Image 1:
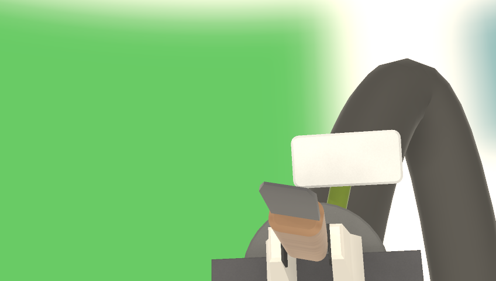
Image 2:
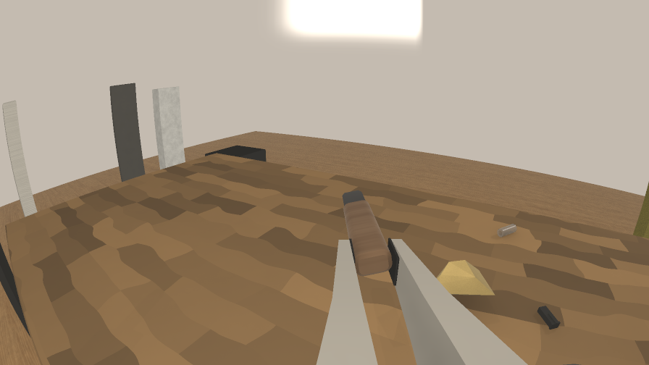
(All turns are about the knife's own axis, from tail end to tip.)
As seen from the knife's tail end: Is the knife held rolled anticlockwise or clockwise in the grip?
anticlockwise
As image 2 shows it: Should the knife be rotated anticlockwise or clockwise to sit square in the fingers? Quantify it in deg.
clockwise, 12.0°
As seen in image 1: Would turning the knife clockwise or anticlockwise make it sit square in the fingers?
anticlockwise
